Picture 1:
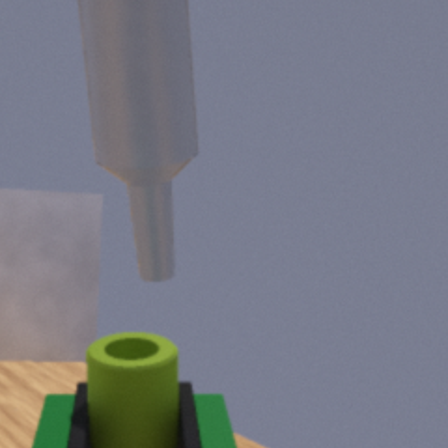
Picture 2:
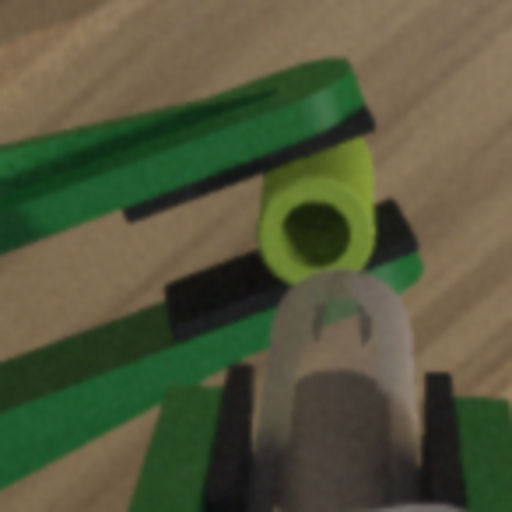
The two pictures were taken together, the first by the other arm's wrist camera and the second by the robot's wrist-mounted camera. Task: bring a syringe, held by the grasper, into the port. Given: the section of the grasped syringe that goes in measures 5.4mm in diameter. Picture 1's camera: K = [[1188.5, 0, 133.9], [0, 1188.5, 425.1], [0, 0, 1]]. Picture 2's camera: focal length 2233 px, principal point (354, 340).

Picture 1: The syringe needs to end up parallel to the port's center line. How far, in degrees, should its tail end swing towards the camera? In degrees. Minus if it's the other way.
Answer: 1
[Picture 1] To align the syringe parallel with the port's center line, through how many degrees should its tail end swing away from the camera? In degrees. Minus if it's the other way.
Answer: -1
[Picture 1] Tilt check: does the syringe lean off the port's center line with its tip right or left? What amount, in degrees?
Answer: Right, 4°
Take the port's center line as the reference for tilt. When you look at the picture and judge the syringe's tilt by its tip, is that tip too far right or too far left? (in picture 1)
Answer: The tip is too far right.
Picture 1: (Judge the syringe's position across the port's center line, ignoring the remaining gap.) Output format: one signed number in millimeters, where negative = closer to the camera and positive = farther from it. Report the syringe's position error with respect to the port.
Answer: 1.8
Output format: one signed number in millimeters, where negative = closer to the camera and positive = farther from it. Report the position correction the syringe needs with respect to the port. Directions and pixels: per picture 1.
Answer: -1.8
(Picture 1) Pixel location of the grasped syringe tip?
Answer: (157, 275)
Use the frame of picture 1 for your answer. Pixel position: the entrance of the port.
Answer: (131, 348)
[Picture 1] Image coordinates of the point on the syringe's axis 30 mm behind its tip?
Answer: (134, 22)
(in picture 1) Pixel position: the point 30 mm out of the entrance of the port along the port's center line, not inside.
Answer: (125, 107)
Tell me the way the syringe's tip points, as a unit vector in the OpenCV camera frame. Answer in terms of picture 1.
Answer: [0.09, 0.89, 0.44]
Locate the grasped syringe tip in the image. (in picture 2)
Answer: (343, 290)
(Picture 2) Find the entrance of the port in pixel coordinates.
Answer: (315, 234)
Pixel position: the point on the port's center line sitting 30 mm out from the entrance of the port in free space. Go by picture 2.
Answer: (309, 344)
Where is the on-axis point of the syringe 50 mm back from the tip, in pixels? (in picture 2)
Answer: (335, 472)
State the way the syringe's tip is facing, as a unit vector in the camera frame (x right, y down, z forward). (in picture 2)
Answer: [0.01, -0.29, 0.96]
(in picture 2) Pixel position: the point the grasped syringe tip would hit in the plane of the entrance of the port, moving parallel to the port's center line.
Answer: (343, 260)
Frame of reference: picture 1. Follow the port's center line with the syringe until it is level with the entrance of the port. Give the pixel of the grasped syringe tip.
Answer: (158, 342)
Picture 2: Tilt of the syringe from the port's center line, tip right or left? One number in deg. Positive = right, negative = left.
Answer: 1
